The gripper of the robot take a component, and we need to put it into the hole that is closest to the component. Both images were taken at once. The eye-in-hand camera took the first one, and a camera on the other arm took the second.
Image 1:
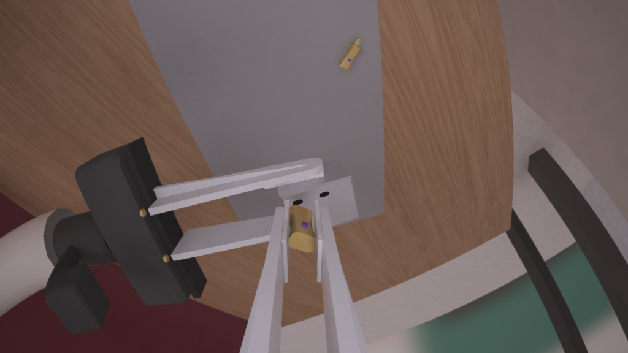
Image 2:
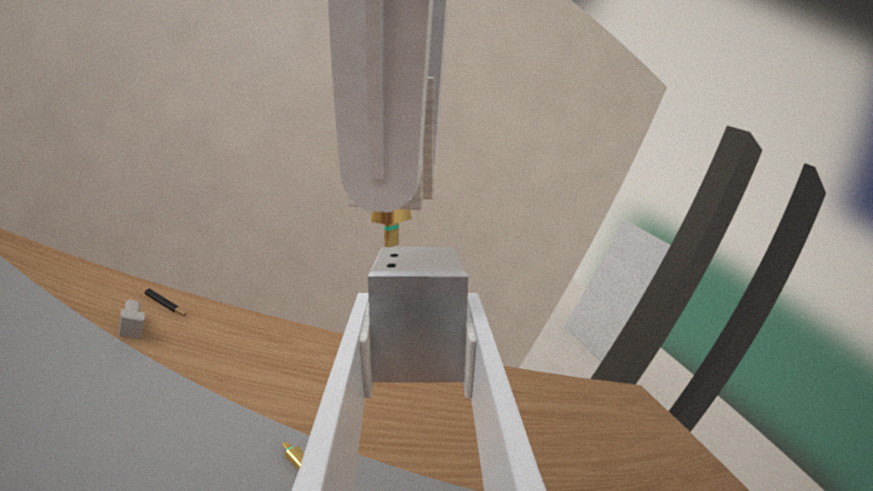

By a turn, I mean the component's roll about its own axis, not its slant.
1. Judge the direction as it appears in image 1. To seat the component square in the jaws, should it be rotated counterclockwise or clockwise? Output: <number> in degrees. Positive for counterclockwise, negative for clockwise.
23
